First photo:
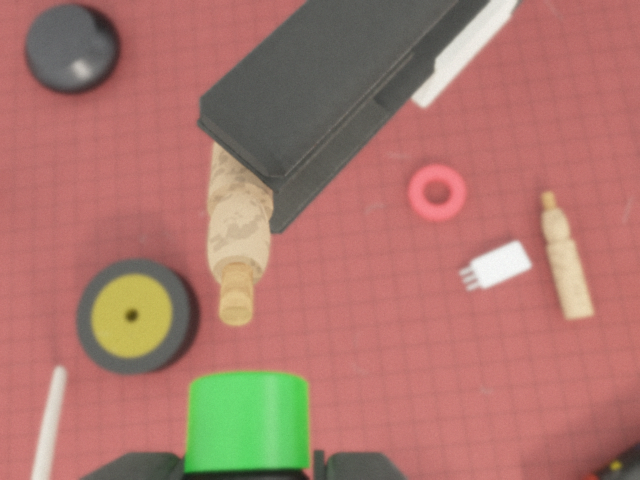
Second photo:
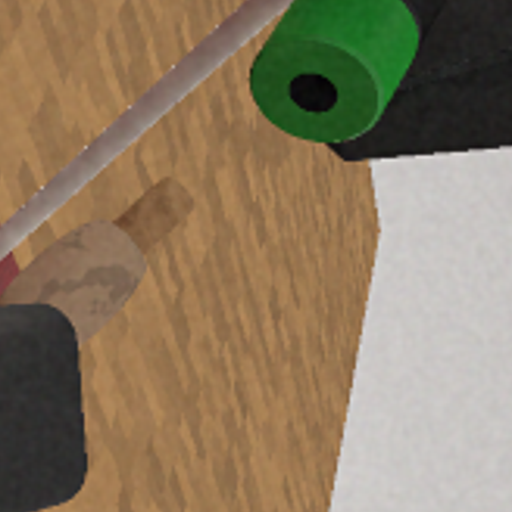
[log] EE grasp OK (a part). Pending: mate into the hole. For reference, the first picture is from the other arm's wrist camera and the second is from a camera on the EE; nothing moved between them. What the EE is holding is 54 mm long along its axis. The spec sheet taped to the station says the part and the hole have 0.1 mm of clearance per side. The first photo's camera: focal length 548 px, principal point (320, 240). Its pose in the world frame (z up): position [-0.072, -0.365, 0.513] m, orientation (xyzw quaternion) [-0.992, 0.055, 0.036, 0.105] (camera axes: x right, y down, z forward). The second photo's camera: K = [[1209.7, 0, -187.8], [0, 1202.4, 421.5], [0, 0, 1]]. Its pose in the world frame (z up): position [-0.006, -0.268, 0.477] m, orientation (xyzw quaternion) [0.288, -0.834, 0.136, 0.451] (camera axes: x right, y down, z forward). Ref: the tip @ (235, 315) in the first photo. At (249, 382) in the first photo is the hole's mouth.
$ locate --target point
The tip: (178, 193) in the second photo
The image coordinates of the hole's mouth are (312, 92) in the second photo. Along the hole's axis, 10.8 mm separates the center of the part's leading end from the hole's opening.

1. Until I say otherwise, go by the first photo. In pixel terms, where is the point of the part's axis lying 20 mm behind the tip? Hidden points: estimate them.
(239, 218)
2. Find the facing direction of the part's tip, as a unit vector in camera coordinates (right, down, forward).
[0.08, 0.69, -0.72]
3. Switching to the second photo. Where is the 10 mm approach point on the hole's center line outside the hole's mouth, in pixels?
(270, 161)
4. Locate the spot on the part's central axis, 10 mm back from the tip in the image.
(105, 259)
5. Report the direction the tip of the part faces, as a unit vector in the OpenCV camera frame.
[0.74, -0.67, 0.07]
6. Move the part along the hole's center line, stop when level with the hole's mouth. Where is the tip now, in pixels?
(223, 123)
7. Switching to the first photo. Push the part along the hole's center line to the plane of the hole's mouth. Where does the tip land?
(233, 397)
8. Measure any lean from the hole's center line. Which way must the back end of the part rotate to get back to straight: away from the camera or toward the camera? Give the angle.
Toward the camera, 22°
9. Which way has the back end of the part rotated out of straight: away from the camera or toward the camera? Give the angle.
Away from the camera, 22°
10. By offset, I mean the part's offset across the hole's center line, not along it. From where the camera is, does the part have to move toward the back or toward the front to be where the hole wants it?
front
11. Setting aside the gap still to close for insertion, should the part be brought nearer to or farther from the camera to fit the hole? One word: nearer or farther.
nearer
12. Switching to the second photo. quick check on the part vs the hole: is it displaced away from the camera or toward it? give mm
away from the camera, 9 mm
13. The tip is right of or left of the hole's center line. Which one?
Left
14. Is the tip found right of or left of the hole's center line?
Left
